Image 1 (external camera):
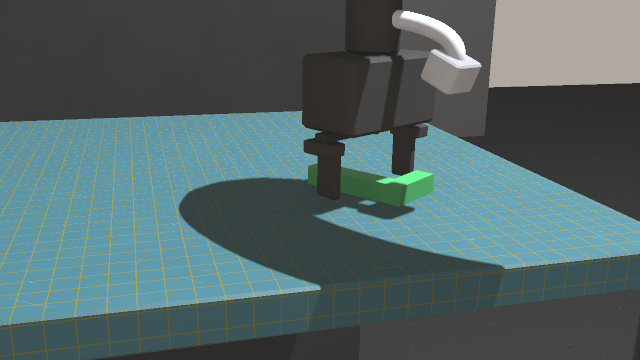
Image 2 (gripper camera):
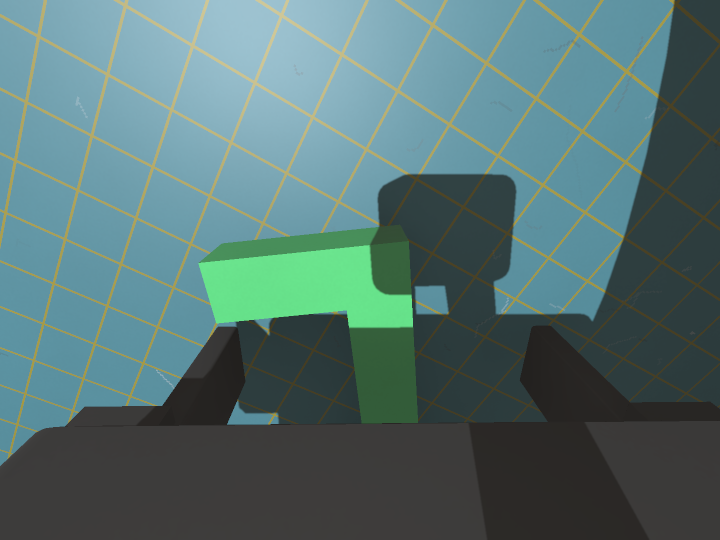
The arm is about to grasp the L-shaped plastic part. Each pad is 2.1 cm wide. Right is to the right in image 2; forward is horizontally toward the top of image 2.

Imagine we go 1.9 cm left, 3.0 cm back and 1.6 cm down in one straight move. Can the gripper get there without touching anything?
No
